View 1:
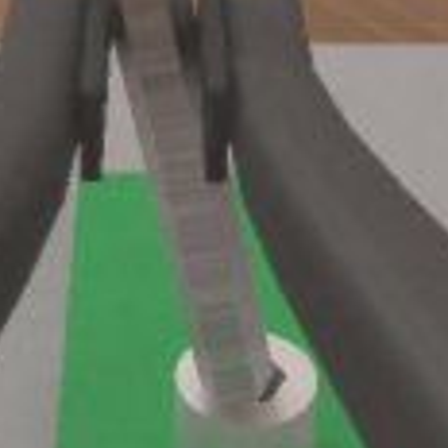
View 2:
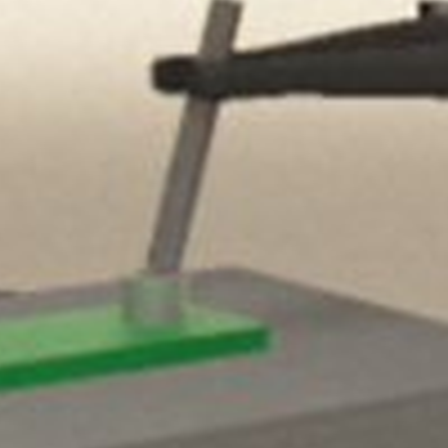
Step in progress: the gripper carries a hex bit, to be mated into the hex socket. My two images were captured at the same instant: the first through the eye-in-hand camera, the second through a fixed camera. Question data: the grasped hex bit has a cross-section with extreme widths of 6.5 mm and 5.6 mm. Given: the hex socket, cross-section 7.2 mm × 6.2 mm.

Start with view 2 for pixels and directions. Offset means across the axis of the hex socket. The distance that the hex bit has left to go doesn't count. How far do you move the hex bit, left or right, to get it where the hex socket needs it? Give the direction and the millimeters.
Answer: 2 mm left
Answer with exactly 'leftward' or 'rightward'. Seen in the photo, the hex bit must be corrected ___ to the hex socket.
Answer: leftward
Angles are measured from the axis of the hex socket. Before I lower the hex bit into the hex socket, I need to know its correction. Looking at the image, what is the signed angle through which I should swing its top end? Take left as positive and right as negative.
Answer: 14°
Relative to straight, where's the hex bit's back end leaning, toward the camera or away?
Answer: It's leaning toward the camera.
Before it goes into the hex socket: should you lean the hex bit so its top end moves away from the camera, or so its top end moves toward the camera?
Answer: away
